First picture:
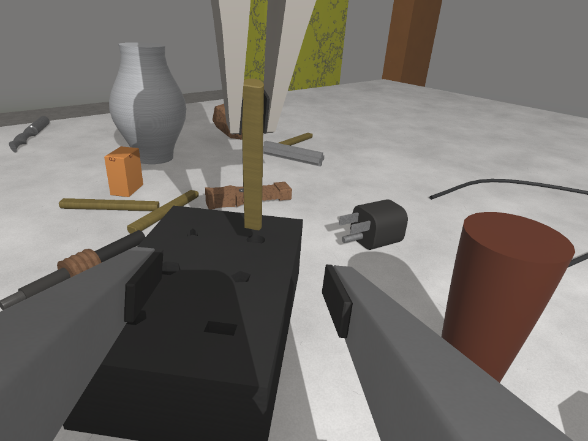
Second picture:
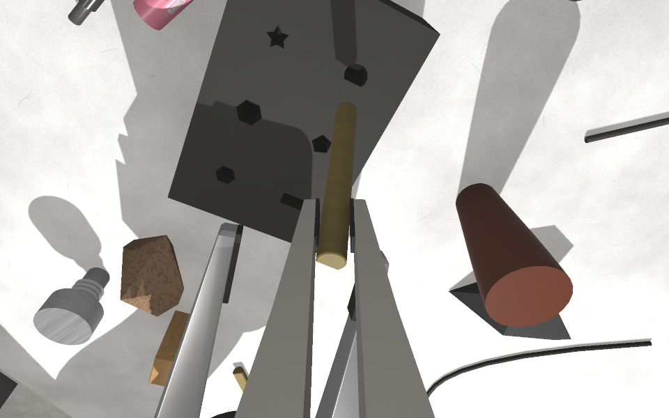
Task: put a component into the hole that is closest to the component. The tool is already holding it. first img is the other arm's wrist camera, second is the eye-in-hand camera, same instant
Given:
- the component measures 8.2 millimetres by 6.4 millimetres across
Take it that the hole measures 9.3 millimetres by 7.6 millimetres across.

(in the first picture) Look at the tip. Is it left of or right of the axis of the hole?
Left
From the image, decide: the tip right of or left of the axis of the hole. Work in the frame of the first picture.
Left
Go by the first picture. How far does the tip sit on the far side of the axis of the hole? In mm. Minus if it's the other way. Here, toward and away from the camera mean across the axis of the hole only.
-10
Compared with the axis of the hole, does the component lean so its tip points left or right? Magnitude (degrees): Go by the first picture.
1 degree right
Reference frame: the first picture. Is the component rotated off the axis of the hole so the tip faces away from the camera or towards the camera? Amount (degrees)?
15 degrees away
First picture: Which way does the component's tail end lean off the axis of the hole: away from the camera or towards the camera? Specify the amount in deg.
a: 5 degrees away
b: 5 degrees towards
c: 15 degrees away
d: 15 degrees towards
d
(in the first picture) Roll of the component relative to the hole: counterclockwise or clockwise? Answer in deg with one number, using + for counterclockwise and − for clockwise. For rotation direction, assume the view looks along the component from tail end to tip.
-5
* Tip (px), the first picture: (253, 226)
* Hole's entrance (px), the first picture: (255, 239)
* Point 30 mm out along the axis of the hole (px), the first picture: (256, 184)
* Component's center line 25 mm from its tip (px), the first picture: (252, 183)
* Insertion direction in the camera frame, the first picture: [-0.06, 0.88, 0.47]
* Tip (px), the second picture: (346, 110)
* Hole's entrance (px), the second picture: (355, 76)
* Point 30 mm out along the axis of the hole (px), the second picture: (359, 101)
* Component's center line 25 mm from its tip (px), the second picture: (342, 153)
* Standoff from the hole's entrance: 13 mm
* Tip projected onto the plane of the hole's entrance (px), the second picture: (345, 99)
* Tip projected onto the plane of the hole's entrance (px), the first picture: (252, 250)
